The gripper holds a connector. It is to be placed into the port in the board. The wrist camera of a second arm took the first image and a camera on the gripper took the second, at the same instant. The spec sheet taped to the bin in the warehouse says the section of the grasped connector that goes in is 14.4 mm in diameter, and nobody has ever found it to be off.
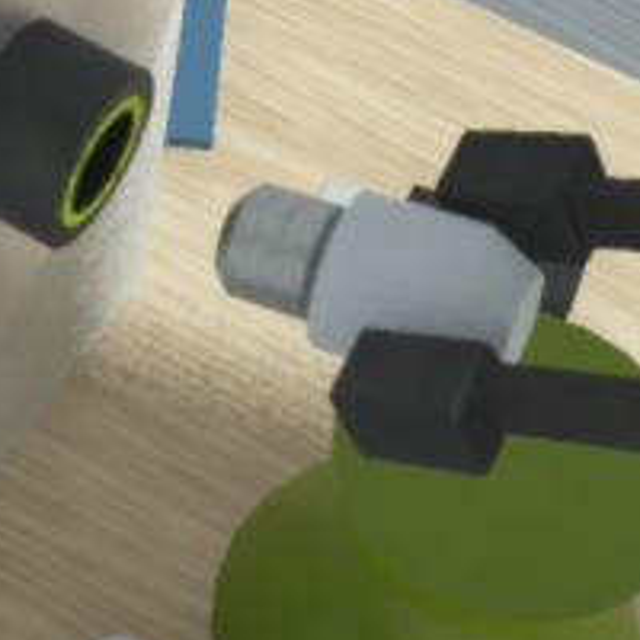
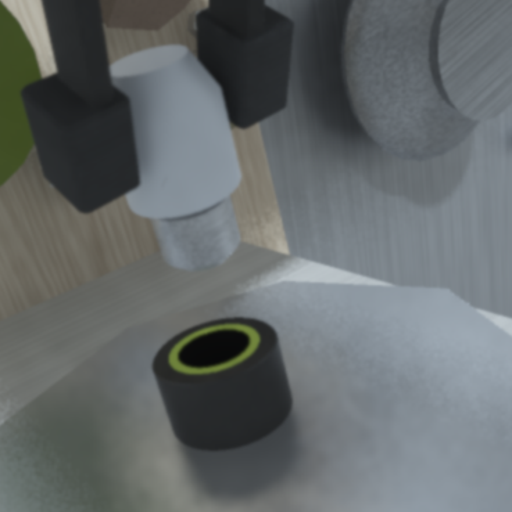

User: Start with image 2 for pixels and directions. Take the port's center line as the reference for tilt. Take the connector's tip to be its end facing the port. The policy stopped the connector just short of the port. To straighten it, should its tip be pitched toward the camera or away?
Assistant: Its tip should be pitched toward the camera.

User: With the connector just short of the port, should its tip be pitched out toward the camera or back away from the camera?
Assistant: Out toward the camera

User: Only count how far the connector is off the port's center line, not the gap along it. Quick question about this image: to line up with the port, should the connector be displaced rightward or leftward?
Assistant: It should be displaced leftward.

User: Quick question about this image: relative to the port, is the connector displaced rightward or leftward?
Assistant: It's displaced rightward.

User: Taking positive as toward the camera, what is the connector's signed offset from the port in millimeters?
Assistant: +1.5 mm

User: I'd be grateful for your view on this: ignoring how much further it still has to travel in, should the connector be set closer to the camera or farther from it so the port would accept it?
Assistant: farther
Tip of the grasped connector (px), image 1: (232, 234)
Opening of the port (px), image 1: (102, 161)
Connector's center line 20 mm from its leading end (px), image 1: (389, 284)
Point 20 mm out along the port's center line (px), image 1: (240, 236)
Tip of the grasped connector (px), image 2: (204, 255)
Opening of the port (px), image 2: (213, 347)
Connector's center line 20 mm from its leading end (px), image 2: (175, 155)
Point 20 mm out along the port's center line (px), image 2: (187, 255)
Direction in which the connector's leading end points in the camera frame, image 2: [0.22, 0.79, 0.56]
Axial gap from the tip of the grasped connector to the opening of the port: 19.7 mm
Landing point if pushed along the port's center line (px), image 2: (229, 347)
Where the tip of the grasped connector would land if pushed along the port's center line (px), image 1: (95, 160)
